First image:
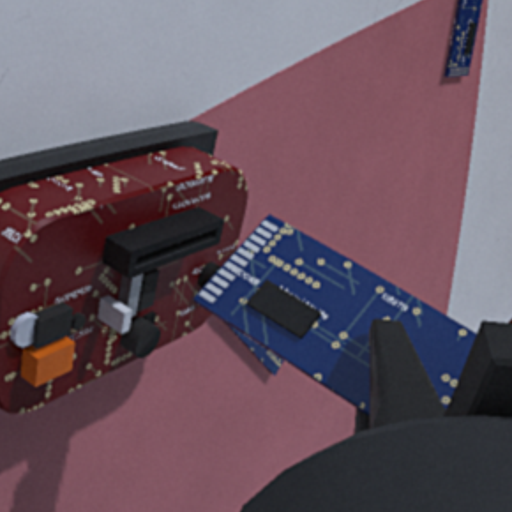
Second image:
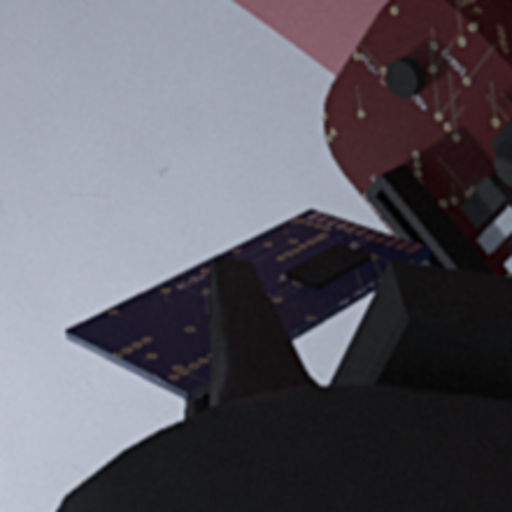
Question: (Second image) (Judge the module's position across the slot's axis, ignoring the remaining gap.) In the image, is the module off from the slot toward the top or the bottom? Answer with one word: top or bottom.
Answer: top
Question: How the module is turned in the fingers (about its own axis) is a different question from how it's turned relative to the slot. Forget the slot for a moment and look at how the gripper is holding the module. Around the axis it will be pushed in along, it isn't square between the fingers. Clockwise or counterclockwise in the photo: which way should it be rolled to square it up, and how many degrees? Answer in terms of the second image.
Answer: clockwise, 23 degrees
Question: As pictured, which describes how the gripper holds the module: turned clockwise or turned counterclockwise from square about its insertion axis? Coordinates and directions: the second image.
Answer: It's held turned counterclockwise from square.
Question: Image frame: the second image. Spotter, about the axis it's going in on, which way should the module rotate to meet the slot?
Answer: Clockwise
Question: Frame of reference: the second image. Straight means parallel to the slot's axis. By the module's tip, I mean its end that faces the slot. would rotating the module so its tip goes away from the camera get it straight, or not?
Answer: no
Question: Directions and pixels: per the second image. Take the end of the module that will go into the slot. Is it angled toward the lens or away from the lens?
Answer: Away from the lens
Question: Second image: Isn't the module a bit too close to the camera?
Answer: No
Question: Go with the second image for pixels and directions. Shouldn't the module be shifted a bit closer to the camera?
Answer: Yes
